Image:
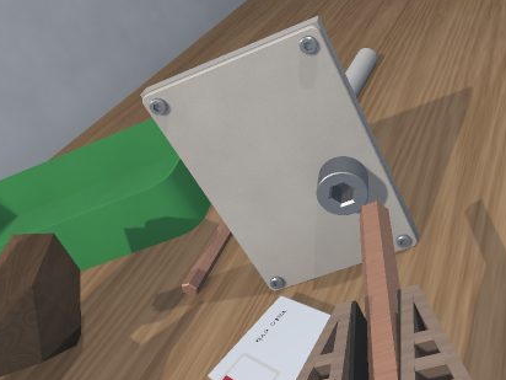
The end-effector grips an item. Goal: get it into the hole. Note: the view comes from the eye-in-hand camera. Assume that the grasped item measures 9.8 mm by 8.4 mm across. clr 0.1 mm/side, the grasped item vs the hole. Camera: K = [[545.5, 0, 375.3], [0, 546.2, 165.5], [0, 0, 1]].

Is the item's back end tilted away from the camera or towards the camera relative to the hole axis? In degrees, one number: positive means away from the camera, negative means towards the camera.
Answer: -3
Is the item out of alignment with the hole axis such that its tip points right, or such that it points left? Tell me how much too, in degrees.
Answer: 2 degrees left
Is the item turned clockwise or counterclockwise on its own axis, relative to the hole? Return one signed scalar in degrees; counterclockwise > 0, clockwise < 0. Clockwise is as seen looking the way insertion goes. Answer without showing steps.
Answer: -3
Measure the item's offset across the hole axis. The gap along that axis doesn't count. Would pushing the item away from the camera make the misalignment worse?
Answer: No
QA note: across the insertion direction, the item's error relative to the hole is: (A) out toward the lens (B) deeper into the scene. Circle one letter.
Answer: A
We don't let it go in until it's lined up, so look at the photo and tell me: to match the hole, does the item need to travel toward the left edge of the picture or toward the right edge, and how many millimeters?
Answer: Toward the left edge, 11.2 mm
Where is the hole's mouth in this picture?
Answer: x=342, y=194
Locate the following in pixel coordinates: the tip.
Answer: x=373, y=213
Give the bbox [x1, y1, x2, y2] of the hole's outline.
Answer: [331, 184, 353, 204]
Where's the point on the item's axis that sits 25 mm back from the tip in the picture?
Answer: x=378, y=262
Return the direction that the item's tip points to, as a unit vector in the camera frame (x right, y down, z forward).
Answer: [-0.06, -0.47, 0.88]
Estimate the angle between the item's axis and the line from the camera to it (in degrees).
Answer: 33
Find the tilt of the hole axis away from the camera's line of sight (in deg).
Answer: 34
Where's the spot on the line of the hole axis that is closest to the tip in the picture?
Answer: x=338, y=264
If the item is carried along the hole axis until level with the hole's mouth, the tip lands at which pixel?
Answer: x=372, y=148
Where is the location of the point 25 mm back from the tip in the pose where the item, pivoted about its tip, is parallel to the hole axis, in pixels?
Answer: x=375, y=266
